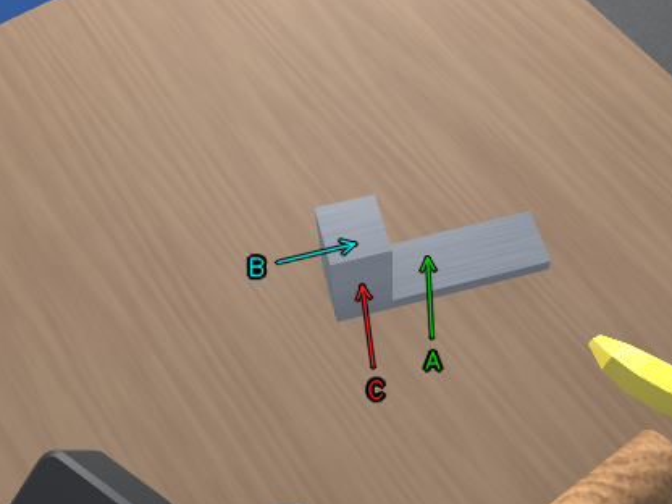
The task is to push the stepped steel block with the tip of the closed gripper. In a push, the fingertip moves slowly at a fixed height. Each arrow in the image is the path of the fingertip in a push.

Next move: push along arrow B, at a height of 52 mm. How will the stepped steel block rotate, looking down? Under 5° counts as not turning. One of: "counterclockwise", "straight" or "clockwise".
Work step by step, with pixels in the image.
The push goes from (277, 262) to (354, 244).
In the image, it goes mostly right.
The center of mass is at (389, 259). Projected to the push's height, it's at (389, 235).
The push's line passes through the center of mass.
Pushing right, through the center of mass, slides it with almost no turn.
Answer: straight
